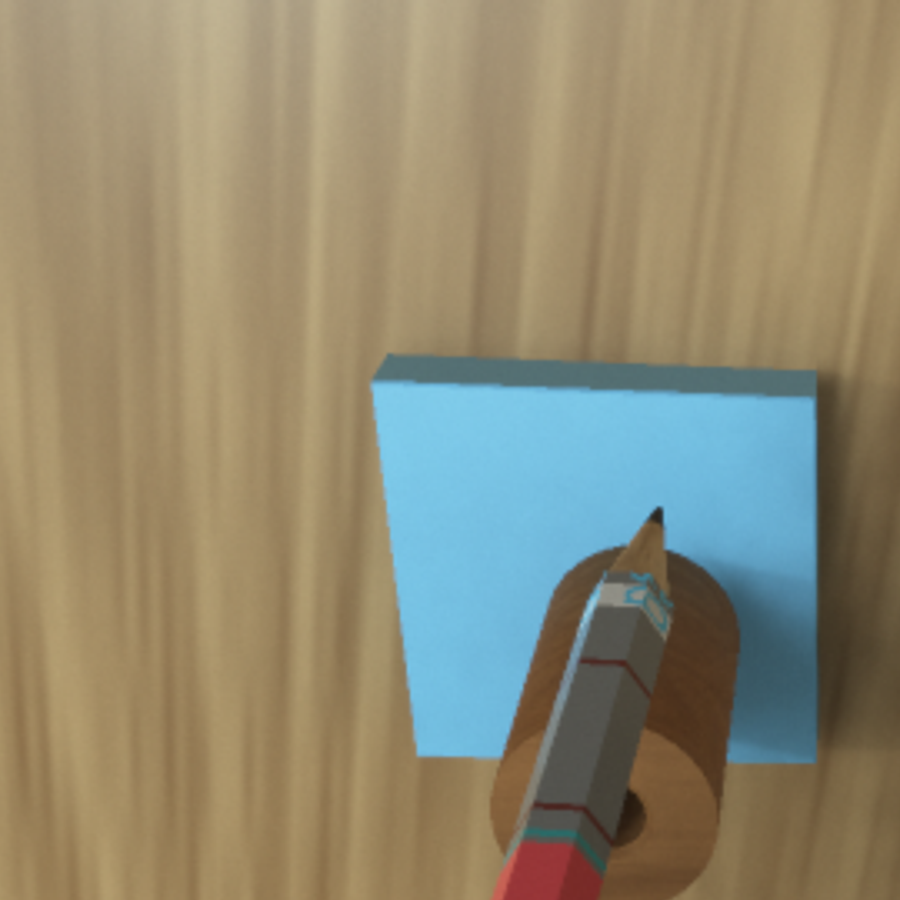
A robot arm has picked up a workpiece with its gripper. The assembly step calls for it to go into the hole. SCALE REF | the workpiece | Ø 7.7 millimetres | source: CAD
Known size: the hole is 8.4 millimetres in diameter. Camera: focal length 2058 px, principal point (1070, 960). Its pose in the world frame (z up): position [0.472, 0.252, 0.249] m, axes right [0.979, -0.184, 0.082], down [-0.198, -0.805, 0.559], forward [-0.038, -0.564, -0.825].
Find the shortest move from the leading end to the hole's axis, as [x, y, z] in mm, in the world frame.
[-16.3, -33.1, 0.0]
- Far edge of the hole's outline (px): (598, 852)
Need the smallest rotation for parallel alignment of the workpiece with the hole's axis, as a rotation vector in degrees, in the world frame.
[-7, 6, 0]
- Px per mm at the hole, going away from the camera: 8.1
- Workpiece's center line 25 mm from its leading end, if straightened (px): (634, 621)
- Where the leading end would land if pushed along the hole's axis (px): (662, 496)
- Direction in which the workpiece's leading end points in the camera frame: [0.00, -0.67, 0.74]
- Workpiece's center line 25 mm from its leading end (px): (616, 657)
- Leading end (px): (658, 510)
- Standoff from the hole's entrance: 3.5 mm
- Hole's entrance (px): (605, 819)
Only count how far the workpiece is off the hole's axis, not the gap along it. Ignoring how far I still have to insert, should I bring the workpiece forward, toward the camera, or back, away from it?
I should bring it back.
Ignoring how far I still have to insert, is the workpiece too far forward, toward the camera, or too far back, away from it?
It's too far forward.
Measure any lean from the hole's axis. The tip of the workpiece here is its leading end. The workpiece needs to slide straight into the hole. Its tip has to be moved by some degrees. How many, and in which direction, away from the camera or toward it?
9 degrees, away from the camera.
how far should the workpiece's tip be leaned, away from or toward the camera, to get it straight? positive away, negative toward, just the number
+9°
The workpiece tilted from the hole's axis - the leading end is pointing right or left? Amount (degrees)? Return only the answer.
2° right
